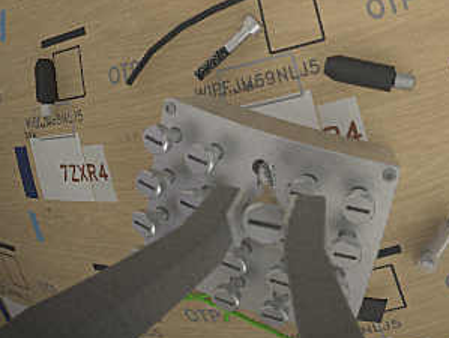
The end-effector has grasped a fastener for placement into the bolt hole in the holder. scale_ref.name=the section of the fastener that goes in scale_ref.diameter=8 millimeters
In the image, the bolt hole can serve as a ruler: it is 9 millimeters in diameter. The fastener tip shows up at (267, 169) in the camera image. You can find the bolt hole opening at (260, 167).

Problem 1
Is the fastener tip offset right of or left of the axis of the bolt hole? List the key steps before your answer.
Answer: Tip at (267, 169), bolt hole at (260, 167)
Gap along the axis ≈ 16.0 mm
Pushed straight in, it lands at (275, 161)
Its miss has a component of 15.4 px right
Scale that way ≈ 1.93 px/mm
Offset = 15.4 / 1.93 = 8.0 mm
Final answer: Right

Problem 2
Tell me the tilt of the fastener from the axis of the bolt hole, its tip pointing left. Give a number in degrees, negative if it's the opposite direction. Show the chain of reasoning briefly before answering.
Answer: Tip at (267, 169)
50 mm back along its center line: (264, 217)
If it were straight, that would be at (227, 205)
The difference has a component of 35.8 px right
At about 2.94 px/mm, that's 35.8 / 2.94 = 12.2 mm
Its rear end leans asin(12.2 / 50) = 14° that way, so its tip points left
Final answer: 14

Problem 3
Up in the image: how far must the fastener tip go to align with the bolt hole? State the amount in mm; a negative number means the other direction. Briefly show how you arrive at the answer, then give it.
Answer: Tip at (267, 169), bolt hole at (260, 167)
Gap along the axis ≈ 16.0 mm
Pushed straight in, it lands at (275, 161)
Its miss has a component of 7.1 px up in the image
Scale that way ≈ 1.87 px/mm
Offset = 7.1 / 1.87 = 3.8 mm
Final answer: -3.8
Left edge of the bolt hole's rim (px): (252, 166)
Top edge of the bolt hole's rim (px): (260, 159)
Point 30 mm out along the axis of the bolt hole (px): (240, 183)
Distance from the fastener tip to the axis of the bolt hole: 8.9 mm
